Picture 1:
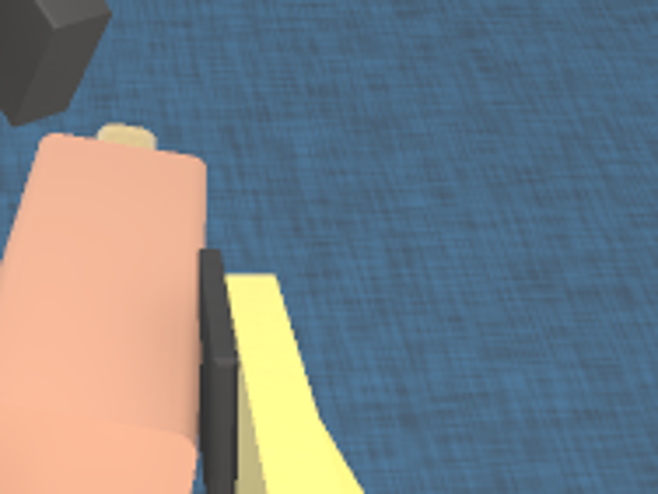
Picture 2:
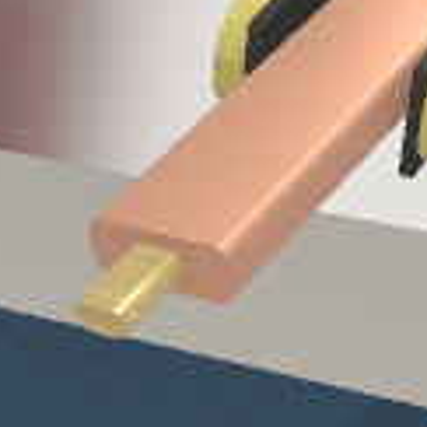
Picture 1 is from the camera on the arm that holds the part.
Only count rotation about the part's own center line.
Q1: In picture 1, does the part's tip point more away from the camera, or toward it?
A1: Away

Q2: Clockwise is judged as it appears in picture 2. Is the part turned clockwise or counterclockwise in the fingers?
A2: Counterclockwise

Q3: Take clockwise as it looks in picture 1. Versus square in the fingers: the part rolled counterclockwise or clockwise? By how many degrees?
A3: Clockwise, 9°

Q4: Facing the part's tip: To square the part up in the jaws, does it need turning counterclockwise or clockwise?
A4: Clockwise
